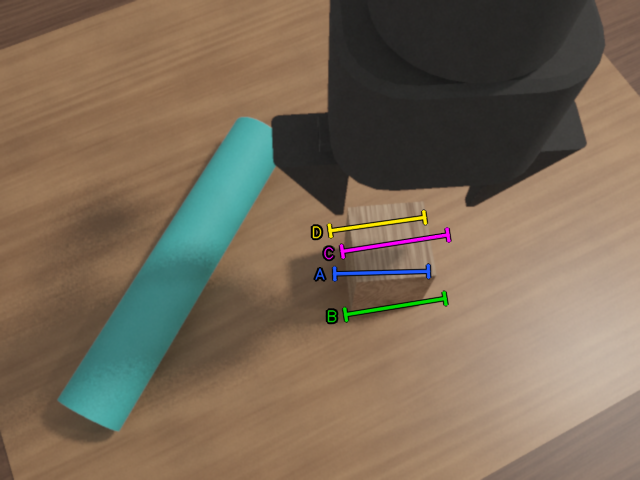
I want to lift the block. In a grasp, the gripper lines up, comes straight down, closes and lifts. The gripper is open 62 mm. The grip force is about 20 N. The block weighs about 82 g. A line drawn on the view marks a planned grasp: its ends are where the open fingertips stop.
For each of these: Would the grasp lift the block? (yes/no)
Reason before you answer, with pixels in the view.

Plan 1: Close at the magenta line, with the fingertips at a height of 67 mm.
Open fingertips: (342, 251) and (447, 234)
Way in: clear.
Between the pads: nothing. They close 2 mm short of it.
Answer: no
